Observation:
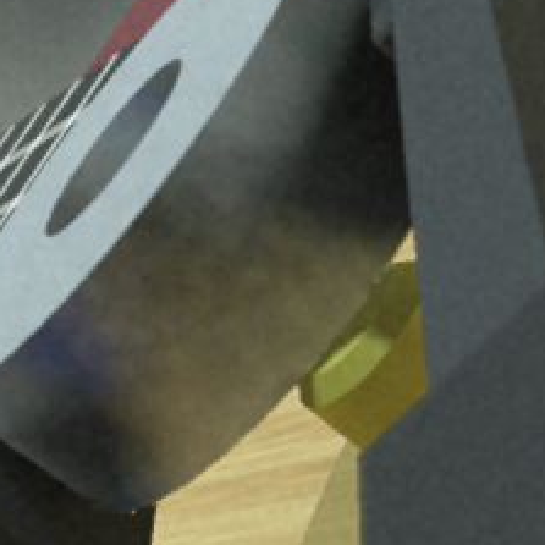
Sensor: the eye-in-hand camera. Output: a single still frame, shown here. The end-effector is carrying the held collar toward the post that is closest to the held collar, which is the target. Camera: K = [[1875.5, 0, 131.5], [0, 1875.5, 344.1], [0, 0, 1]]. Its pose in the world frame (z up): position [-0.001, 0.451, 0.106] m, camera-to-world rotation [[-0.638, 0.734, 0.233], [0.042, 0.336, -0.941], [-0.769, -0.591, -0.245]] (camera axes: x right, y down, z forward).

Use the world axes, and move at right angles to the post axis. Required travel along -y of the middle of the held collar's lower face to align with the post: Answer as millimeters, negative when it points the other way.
+4.8

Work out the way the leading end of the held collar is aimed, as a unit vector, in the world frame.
[-0.02, 0.00, -1.00]

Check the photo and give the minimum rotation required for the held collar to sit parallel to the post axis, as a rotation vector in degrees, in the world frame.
[0, -1, 0]

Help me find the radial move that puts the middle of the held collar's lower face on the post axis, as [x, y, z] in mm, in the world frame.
[0.3, -4.8, 0.0]

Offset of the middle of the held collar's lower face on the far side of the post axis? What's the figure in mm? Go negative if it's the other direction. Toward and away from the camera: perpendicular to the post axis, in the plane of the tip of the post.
-4.8

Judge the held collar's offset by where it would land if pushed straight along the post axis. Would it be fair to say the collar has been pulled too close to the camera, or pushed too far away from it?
pulled

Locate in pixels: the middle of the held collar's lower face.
[272, 268]

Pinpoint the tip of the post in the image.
[344, 320]

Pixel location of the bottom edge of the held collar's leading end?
[94, 499]

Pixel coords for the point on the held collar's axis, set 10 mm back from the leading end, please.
[185, 202]

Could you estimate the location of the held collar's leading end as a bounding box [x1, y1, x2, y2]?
[91, 32, 477, 515]

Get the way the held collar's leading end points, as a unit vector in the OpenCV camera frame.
[0.78, 0.57, 0.24]

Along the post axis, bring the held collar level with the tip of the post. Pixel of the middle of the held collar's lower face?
[355, 335]

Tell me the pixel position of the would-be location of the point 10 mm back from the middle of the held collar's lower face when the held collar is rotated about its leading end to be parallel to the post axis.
[187, 200]

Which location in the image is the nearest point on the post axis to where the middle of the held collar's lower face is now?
[263, 256]
